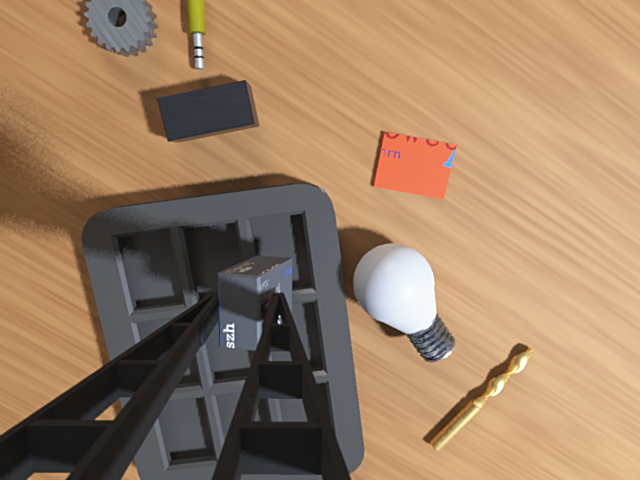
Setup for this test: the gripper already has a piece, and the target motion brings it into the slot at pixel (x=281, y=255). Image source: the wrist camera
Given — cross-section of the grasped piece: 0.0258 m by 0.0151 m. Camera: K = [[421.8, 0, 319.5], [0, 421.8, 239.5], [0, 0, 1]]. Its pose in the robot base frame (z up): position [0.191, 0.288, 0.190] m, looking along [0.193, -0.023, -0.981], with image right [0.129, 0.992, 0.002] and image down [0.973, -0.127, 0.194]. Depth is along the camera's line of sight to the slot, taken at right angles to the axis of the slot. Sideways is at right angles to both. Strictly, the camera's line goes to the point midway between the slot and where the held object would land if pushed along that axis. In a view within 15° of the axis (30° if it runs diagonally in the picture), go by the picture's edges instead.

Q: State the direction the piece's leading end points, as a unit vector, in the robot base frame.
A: [0.09, 0.23, -0.97]
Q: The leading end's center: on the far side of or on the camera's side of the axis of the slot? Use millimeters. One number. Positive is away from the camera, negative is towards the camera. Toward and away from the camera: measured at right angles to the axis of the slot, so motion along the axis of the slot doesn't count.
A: +12
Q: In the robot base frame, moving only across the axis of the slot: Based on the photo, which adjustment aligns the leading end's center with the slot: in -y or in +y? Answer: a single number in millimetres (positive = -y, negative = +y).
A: -4
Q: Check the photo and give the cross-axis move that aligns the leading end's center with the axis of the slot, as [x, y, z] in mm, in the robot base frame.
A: [-11.3, 3.5, 0.0]
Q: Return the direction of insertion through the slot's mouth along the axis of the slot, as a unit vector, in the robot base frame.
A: [0.00, 0.00, -1.00]
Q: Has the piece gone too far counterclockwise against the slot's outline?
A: No
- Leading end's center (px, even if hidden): [275, 287]
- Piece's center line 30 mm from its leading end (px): [245, 307]
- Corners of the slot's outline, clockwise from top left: [248, 220], [301, 214], [312, 289], [261, 295]
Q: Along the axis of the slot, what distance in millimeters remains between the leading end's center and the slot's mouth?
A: Hard to tell when looking along the axis: about 0 to 20 mm. A side view would help.
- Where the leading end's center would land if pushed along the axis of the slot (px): [276, 282]
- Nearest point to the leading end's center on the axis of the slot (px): [279, 259]
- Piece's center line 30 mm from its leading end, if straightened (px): [266, 313]
